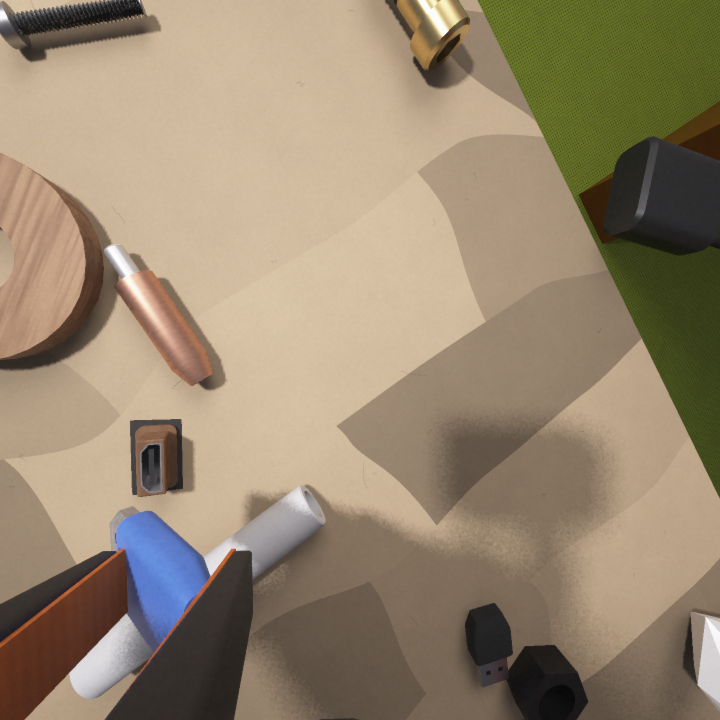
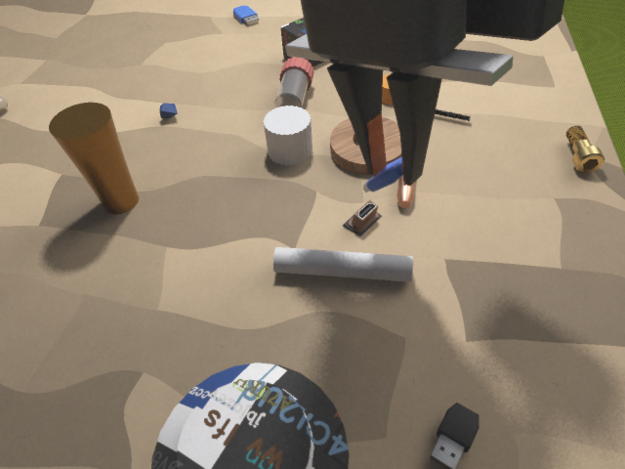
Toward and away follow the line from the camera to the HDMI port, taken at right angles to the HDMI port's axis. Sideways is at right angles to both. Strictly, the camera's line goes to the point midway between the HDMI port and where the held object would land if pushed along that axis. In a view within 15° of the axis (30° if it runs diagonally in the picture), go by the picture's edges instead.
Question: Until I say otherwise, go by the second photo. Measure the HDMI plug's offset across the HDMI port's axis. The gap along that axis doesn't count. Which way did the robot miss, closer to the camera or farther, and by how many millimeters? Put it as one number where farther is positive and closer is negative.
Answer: -4.0 mm
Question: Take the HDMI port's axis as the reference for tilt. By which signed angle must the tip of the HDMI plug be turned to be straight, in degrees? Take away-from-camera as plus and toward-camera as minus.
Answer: -16°
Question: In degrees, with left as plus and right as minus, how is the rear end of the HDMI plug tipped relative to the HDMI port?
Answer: -25°
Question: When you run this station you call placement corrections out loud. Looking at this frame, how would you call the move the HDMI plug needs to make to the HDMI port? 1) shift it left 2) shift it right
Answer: 2
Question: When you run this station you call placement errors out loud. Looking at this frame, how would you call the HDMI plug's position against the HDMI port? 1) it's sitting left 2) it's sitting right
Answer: 1
